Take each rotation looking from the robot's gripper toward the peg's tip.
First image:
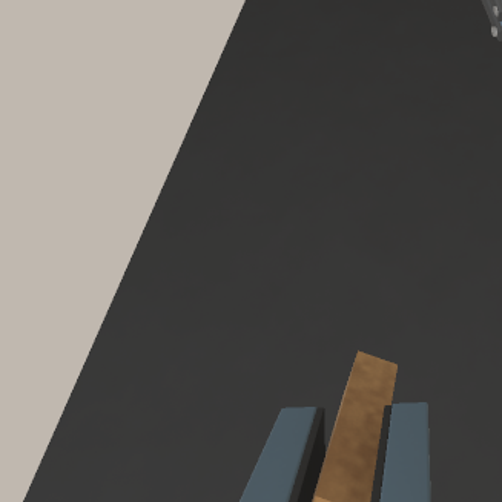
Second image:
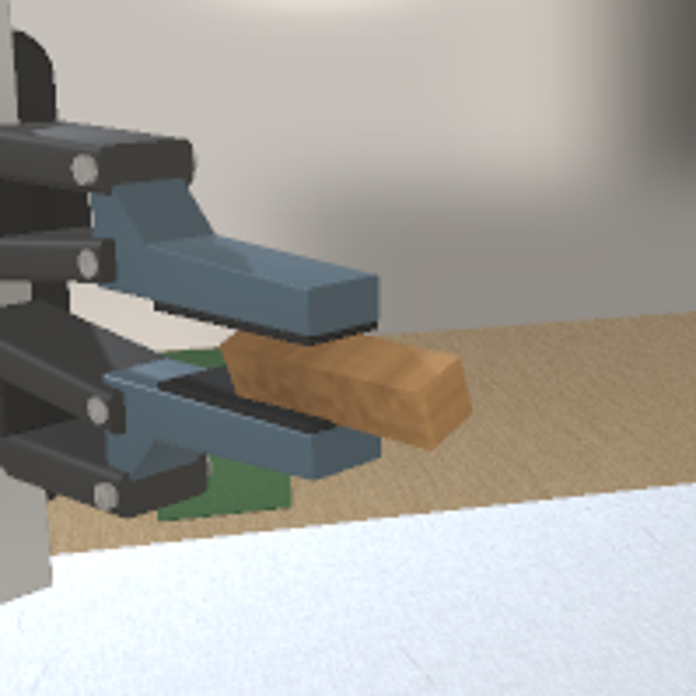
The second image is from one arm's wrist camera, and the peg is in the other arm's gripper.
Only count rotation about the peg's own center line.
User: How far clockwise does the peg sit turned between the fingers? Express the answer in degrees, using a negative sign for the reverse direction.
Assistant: 20
